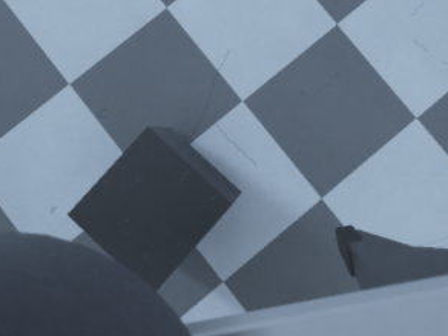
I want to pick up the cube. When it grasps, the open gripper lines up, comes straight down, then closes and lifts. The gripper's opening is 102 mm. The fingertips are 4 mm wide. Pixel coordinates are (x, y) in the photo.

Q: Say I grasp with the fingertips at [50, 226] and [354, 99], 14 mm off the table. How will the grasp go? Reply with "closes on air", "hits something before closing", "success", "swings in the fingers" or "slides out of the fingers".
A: success
